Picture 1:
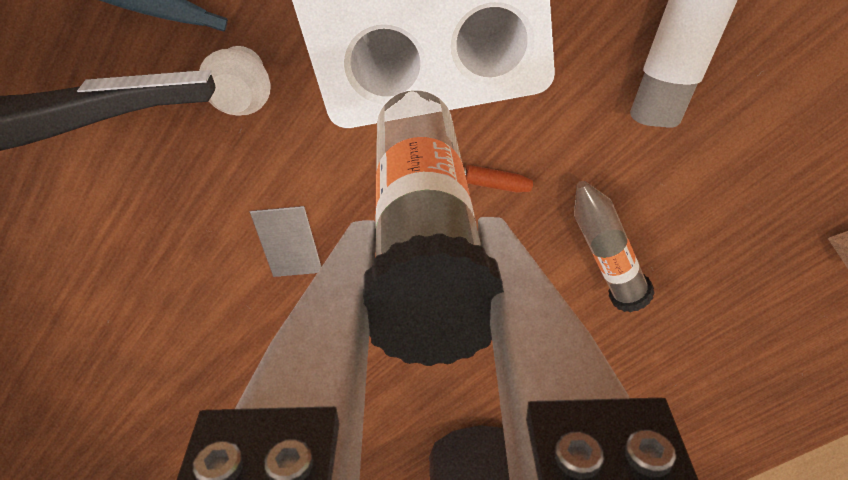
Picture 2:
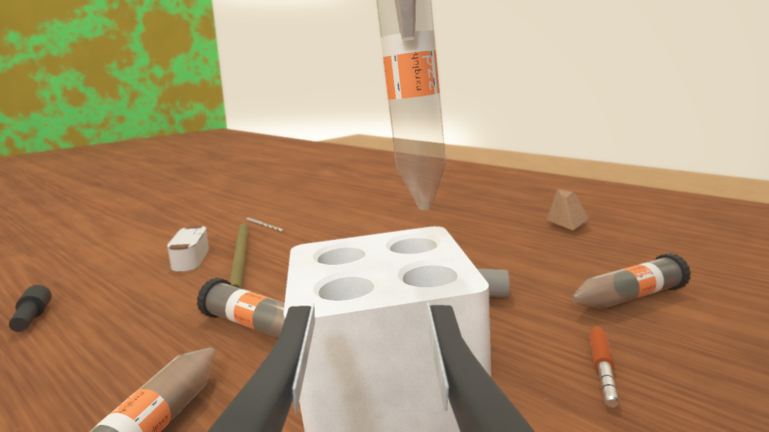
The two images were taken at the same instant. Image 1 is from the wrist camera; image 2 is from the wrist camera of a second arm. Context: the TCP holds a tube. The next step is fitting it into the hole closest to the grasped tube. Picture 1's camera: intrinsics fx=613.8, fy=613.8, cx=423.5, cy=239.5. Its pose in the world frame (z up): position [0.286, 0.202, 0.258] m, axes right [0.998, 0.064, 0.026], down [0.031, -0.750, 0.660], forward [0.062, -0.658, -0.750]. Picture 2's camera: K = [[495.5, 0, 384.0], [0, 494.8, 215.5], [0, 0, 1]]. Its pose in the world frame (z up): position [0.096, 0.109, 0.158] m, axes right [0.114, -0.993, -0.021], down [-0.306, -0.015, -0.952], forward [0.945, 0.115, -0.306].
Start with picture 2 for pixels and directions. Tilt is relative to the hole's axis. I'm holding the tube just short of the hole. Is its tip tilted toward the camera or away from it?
Toward the camera.

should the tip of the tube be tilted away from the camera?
yes

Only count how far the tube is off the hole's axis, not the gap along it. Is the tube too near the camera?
No

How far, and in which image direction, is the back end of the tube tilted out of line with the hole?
2° to the left

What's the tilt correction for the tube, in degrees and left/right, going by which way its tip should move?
2° left
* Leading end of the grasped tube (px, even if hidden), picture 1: [411, 99]
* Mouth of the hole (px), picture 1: [385, 66]
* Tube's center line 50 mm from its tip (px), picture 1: [421, 187]
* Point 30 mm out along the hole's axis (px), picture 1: [381, 106]
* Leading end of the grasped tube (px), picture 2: [425, 208]
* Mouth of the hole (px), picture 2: [429, 272]
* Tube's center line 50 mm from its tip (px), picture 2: [412, 83]
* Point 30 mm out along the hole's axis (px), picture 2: [424, 203]
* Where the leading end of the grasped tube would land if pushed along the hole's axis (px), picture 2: [429, 263]
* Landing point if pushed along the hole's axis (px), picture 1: [412, 66]
